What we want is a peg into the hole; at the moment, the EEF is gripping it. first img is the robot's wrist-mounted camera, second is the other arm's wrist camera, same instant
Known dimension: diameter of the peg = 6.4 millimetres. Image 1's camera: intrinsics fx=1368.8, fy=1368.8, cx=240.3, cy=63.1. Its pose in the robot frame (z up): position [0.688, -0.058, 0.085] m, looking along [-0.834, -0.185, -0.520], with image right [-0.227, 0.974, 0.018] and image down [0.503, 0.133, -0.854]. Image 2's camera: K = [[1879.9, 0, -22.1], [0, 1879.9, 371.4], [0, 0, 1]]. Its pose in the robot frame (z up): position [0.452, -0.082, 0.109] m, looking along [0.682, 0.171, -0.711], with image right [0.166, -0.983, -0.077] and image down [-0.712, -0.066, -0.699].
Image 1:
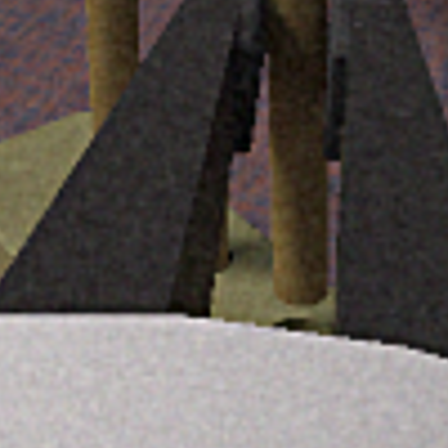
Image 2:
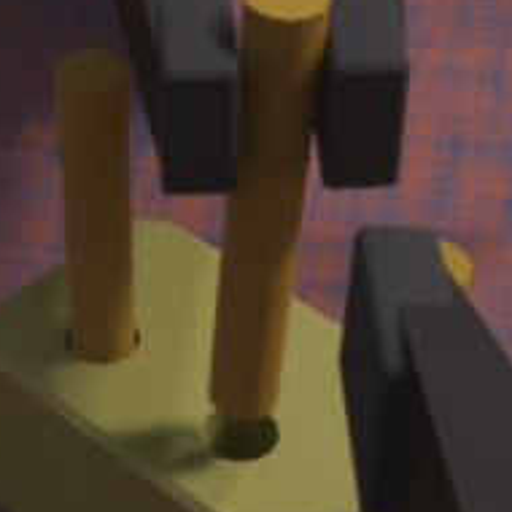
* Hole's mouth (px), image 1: [299, 339]
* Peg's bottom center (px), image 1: [301, 288]
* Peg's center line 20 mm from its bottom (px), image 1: [299, 140]
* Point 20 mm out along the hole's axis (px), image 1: [307, 197]
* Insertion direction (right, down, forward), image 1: [-0.02, 0.85, 0.52]
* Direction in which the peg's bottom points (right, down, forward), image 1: [0.03, 0.86, 0.51]
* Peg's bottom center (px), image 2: [243, 394]
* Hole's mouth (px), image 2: [239, 432]
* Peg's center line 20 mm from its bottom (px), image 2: [261, 229]
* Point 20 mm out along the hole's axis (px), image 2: [244, 276]
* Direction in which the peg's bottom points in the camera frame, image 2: [0.02, 0.70, 0.72]
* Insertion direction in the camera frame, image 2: [0.08, 0.70, 0.71]
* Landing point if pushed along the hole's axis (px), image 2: [241, 442]
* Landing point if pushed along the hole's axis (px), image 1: [299, 331]
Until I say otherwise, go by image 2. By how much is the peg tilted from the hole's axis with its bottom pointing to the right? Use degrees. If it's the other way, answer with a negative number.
-3
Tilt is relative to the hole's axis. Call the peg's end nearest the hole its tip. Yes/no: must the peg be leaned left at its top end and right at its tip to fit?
yes
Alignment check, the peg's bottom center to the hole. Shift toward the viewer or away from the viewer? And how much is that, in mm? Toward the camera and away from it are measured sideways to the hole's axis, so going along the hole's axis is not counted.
1.2 mm away
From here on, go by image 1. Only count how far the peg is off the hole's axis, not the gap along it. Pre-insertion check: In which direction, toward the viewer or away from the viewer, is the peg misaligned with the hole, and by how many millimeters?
Away from the viewer, 1.2 mm
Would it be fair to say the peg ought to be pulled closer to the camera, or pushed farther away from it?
pulled
